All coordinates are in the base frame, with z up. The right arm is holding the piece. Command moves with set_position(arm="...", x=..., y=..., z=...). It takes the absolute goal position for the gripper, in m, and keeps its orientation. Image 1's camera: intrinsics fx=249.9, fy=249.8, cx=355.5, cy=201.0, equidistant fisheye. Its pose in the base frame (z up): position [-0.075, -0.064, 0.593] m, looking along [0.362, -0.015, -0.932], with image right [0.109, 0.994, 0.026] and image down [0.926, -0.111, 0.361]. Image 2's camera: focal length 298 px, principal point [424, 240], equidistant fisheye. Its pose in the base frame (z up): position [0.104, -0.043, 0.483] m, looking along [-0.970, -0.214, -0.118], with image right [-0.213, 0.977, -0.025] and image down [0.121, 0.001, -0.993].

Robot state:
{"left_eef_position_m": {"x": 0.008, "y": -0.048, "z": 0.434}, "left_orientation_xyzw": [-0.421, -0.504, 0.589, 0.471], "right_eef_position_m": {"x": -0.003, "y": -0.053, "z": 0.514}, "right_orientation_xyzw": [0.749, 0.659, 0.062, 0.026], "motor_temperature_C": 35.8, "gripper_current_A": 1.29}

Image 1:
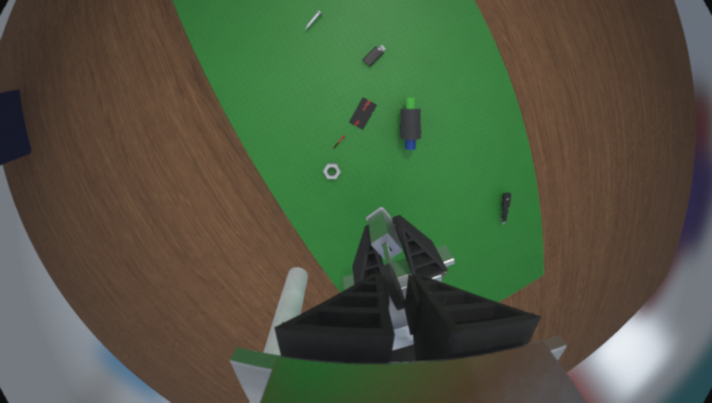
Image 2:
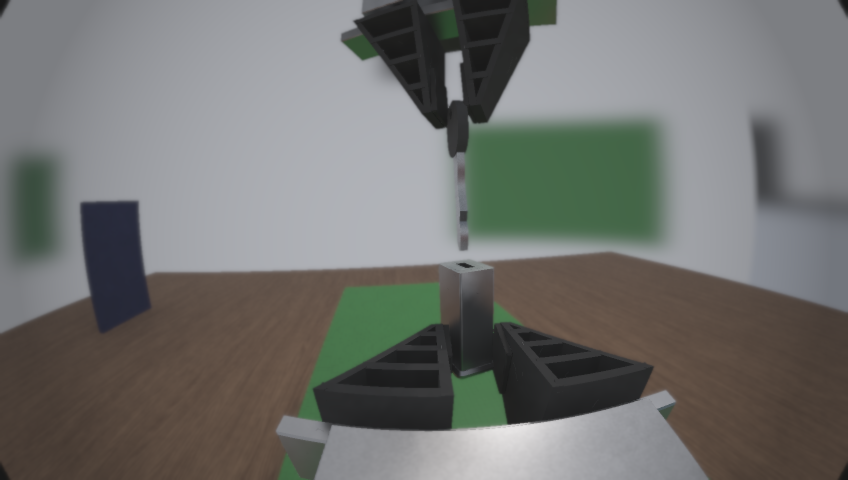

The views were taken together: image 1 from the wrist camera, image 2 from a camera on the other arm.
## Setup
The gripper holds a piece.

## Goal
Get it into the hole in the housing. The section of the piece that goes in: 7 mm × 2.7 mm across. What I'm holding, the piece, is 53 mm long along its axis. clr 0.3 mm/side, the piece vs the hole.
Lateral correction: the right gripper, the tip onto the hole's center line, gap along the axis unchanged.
set_position(arm="right", x=0.001, y=-0.052, z=0.514)
